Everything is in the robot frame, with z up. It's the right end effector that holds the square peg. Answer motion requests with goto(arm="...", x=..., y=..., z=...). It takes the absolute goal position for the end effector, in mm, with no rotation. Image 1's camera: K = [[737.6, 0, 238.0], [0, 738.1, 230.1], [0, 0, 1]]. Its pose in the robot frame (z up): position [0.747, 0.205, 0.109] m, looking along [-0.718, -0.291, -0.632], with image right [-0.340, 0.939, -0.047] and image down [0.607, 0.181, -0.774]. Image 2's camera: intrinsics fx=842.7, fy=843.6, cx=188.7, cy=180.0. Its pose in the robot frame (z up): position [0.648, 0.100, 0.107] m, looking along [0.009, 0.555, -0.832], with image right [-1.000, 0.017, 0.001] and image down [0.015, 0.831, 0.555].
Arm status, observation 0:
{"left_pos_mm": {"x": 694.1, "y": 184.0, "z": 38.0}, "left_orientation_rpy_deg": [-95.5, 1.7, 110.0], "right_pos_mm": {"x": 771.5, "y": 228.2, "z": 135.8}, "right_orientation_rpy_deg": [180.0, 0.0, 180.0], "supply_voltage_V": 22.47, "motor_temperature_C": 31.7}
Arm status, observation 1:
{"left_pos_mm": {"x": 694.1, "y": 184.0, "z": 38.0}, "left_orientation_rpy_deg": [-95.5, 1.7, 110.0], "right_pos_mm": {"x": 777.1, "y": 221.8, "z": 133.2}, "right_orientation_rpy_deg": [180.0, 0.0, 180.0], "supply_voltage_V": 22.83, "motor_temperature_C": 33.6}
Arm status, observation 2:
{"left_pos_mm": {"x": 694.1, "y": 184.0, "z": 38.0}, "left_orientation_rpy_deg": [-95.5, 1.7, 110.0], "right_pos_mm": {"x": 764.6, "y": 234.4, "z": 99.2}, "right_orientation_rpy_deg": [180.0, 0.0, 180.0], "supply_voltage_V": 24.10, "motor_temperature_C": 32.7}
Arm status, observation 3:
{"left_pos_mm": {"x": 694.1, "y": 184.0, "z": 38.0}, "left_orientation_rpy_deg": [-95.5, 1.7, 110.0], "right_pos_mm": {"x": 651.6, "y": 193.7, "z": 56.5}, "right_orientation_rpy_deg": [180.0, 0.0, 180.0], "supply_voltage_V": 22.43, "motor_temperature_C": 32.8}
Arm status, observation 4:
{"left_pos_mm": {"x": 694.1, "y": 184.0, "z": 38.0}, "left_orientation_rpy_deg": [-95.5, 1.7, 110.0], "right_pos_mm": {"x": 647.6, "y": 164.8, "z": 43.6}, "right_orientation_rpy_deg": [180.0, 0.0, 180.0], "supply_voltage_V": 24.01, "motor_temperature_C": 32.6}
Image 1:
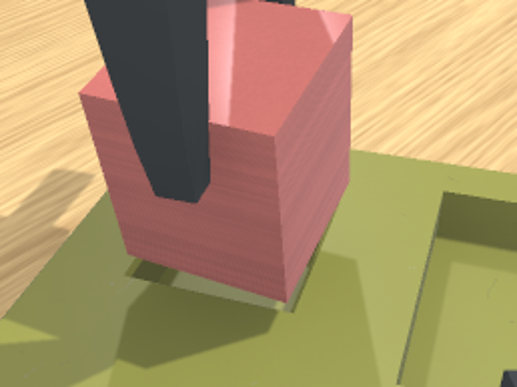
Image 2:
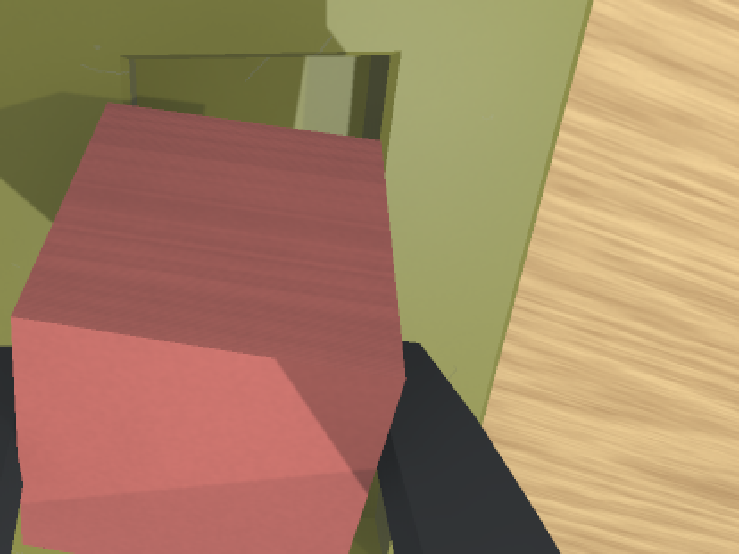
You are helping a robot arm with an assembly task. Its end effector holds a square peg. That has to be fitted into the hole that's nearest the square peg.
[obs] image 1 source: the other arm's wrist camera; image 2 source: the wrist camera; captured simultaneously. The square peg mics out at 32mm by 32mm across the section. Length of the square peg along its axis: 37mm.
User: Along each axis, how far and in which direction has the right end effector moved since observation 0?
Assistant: {"x": -123.9, "y": -63.4, "z": -92.2}

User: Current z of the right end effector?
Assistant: 43.6

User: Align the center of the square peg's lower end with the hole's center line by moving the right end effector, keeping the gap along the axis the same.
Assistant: goto(arm="right", x=643.5, y=161.9, z=43.6)

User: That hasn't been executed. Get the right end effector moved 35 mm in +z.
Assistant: goto(arm="right", x=647.6, y=164.8, z=78.6)
